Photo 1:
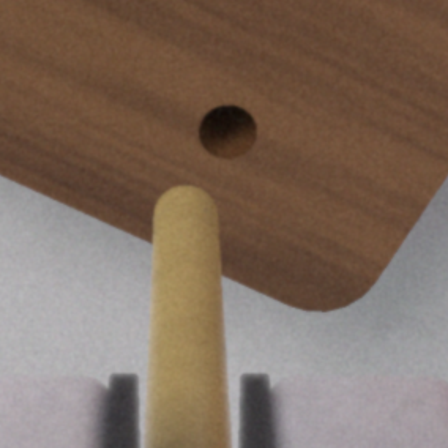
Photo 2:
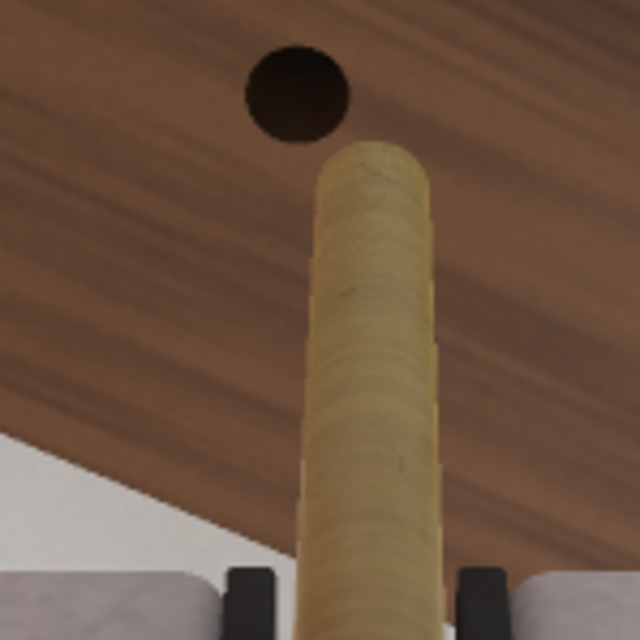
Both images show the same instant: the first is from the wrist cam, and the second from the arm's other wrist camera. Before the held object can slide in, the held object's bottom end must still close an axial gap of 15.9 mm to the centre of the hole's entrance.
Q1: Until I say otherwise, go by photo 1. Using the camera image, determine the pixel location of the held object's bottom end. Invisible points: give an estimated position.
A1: x=185, y=215
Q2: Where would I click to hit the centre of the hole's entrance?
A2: x=227, y=132
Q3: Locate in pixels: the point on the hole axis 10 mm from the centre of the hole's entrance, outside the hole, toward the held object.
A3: x=230, y=174
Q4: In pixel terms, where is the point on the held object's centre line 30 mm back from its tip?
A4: x=187, y=387
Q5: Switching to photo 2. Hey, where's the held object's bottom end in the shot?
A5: x=372, y=192
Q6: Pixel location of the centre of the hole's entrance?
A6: x=297, y=95
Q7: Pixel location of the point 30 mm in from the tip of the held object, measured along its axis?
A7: x=369, y=552
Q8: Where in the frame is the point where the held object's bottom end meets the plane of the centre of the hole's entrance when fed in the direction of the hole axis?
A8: x=372, y=74
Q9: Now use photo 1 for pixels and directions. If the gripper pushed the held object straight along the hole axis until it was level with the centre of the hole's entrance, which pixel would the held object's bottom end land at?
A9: x=186, y=143
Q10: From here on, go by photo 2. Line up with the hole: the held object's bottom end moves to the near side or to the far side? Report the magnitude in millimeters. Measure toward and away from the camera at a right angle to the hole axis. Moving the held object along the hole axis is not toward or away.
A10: far side, 1 mm
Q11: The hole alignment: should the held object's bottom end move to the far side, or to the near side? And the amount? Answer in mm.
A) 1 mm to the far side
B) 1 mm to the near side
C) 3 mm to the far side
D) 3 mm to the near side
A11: A
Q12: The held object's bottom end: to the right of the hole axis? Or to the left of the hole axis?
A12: right
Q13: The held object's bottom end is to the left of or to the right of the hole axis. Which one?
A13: right
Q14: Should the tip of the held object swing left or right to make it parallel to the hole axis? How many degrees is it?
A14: 0 deg
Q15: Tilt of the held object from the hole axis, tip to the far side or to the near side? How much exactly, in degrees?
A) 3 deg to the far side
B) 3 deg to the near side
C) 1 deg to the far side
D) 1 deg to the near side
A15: B
